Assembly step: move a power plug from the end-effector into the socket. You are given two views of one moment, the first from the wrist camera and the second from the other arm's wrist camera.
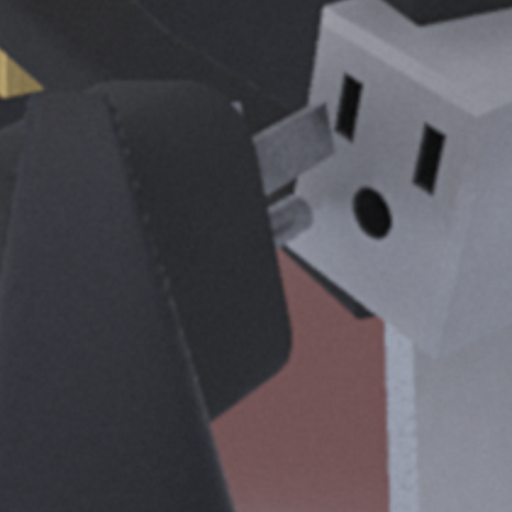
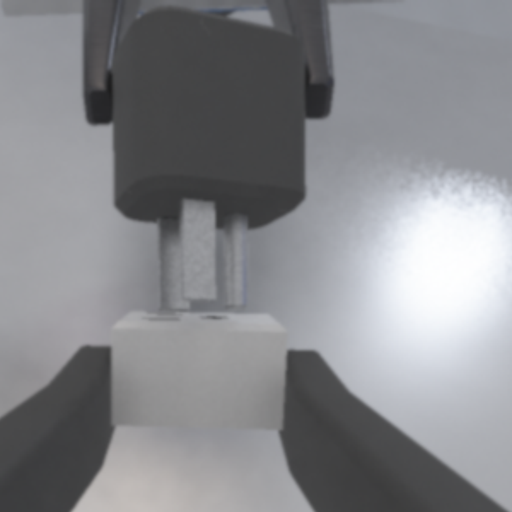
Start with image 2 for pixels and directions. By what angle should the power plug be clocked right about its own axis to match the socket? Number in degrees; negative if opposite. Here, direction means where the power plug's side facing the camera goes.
-23

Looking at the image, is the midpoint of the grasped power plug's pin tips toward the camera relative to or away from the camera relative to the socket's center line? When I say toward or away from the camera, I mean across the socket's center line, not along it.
toward

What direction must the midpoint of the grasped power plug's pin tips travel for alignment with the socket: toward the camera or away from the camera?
away

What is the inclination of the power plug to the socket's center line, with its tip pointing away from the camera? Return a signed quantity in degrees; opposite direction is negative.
-13
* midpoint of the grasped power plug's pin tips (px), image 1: (291, 166)
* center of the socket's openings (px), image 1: (380, 171)
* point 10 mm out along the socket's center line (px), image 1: (314, 196)
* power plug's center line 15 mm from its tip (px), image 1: (213, 212)
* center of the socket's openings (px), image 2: (186, 316)
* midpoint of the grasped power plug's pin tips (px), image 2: (209, 307)
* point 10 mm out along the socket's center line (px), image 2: (187, 269)
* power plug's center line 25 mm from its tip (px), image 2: (208, 180)
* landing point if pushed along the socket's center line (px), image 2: (209, 322)
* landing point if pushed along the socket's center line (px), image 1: (308, 159)

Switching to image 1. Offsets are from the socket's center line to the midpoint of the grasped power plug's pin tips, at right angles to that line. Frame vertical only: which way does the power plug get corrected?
Toward the bottom

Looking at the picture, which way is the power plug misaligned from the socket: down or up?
Up

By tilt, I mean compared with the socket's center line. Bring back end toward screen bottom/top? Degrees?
Toward screen top, 7°

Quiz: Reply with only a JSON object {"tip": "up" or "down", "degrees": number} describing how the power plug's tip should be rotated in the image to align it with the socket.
{"tip": "down", "degrees": 7}
